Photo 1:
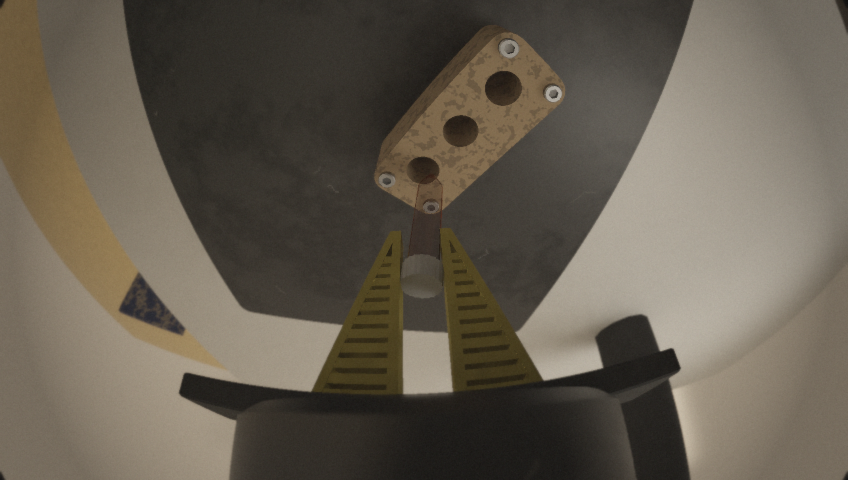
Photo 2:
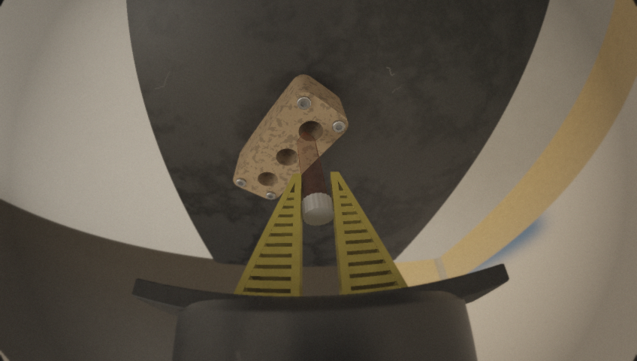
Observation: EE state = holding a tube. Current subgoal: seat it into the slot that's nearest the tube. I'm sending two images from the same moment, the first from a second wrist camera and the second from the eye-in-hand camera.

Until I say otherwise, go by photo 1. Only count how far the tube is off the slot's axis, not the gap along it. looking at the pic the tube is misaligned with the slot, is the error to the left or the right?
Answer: to the right

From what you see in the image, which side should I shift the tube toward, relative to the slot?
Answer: The left

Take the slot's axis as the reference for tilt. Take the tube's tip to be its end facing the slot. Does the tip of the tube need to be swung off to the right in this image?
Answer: No.

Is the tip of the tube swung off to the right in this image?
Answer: Yes.
